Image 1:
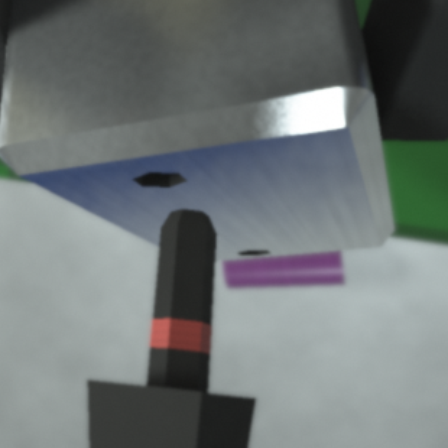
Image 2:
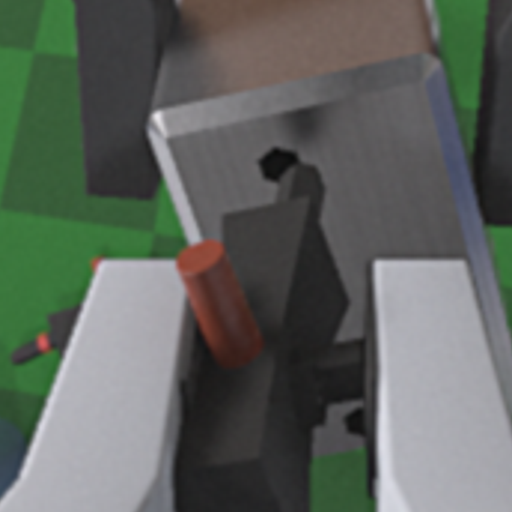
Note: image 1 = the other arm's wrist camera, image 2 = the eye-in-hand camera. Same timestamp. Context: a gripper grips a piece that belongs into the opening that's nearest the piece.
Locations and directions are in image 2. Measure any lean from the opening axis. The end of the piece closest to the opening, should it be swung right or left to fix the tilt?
It should be swung left.
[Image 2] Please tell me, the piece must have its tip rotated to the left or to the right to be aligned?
To the left.
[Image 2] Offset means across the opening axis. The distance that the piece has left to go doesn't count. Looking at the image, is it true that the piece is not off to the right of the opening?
No
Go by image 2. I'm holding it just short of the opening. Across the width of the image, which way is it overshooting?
To the right.
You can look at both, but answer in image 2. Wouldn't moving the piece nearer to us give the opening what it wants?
No
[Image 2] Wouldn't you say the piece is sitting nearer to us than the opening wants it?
Yes
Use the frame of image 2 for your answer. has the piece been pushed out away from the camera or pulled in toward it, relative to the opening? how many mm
pulled in toward the camera, 1.8 mm
